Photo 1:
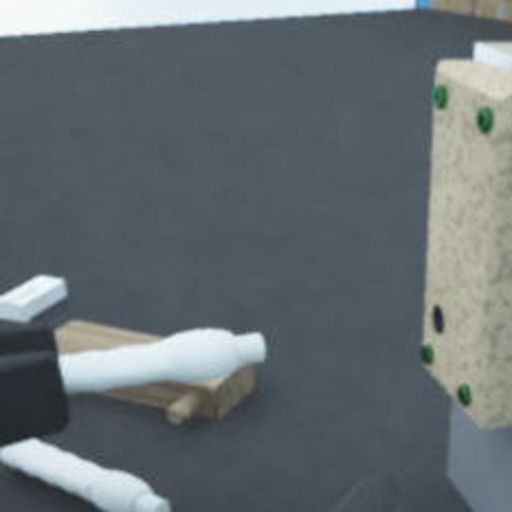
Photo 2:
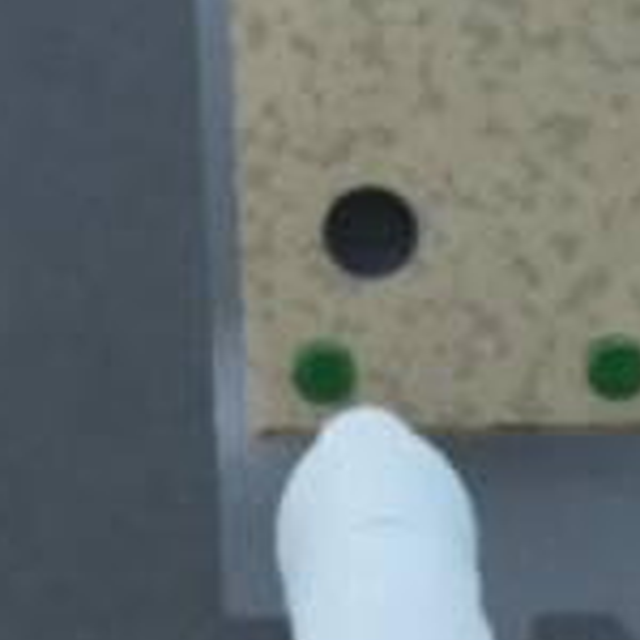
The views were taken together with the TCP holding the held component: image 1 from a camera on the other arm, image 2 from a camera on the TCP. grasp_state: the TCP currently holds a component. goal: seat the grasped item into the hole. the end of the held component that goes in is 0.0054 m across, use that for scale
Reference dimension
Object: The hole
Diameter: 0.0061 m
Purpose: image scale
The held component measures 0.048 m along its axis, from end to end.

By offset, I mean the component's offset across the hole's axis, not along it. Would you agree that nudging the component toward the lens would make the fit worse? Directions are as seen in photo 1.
No
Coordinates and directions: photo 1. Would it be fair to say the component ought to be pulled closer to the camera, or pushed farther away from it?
pulled
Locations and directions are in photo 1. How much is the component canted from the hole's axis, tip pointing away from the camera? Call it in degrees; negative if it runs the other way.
+3
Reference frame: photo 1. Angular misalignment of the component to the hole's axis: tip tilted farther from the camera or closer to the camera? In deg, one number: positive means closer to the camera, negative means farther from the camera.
-3
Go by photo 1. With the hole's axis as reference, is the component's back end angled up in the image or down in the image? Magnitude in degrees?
Down, 1°
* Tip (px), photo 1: (261, 347)
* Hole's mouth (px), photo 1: (438, 319)
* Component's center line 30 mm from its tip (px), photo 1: (102, 370)
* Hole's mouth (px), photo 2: (370, 232)
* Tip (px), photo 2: (364, 453)
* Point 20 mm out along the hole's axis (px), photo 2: (367, 324)
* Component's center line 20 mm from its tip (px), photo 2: (385, 605)
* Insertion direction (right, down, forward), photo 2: [0.00, -0.39, 0.92]
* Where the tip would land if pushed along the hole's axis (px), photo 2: (370, 254)
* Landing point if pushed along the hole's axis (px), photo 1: (437, 326)
